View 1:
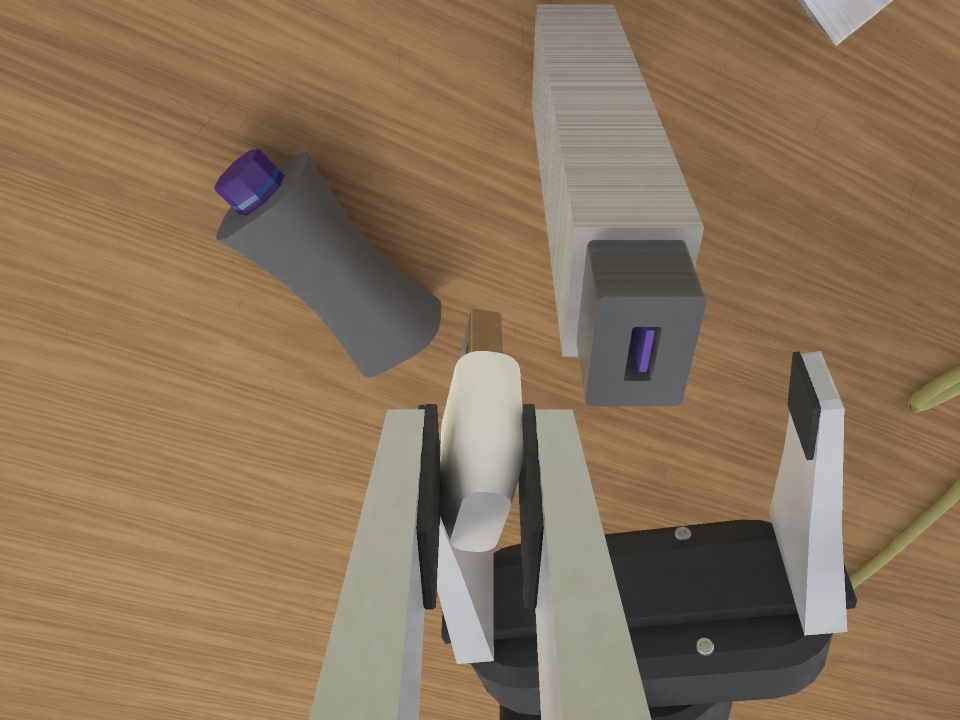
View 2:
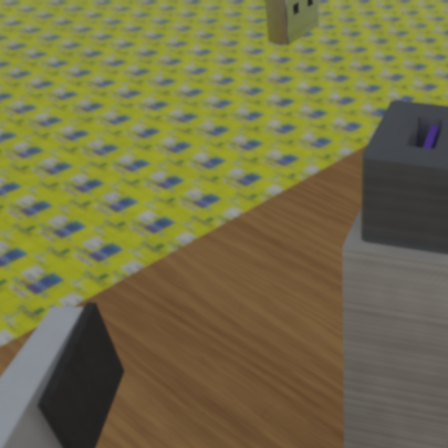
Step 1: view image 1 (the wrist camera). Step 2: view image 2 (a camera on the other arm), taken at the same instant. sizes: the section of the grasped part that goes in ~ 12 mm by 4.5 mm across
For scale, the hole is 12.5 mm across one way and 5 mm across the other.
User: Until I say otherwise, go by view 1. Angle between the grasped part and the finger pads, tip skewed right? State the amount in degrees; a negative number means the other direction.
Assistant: -0.3

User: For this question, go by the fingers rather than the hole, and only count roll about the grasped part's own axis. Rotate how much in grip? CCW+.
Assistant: +11.0°

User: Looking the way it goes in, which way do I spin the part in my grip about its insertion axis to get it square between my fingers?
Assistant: Counterclockwise

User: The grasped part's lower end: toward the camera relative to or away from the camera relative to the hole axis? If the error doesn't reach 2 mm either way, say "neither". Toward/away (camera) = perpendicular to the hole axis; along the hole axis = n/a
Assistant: Toward

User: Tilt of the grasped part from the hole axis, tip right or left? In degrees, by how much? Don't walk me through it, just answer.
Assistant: 0.0°

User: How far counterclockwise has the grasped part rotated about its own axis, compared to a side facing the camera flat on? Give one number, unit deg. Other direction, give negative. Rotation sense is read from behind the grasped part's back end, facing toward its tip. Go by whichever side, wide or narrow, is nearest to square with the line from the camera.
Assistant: -11.3

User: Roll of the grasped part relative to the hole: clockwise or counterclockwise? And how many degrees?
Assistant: Clockwise, 11.0°

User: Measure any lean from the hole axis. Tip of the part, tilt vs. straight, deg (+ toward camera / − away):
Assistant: 2.2°

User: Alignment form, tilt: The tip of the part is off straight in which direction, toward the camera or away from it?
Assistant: The tip is off straight by 2.2° toward the camera.

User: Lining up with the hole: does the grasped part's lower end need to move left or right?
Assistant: Right

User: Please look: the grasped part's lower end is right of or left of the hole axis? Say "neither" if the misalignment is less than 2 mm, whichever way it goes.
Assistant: Left

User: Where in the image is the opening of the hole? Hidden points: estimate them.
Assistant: (642, 354)

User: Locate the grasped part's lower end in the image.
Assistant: (478, 339)

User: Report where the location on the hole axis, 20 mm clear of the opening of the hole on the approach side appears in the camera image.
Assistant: (662, 440)

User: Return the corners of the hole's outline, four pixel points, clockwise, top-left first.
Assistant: (632, 326), (662, 326), (651, 381), (623, 381)

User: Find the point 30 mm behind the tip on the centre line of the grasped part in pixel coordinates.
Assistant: (479, 503)

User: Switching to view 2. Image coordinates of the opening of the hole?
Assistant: (426, 132)

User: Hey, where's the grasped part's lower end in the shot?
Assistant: (294, 33)

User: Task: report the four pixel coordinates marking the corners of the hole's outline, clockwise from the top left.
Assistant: (418, 116), (445, 119), (434, 149), (405, 145)

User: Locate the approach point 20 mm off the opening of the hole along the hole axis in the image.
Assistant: (435, 15)

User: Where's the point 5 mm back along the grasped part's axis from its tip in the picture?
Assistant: (292, 6)

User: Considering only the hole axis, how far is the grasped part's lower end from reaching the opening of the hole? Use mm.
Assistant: 11 mm

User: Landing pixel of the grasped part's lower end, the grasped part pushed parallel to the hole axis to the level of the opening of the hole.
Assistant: (297, 88)

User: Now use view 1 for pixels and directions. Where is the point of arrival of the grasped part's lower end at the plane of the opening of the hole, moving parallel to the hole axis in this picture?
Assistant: (478, 296)

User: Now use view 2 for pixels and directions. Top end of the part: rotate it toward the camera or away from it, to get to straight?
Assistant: Away
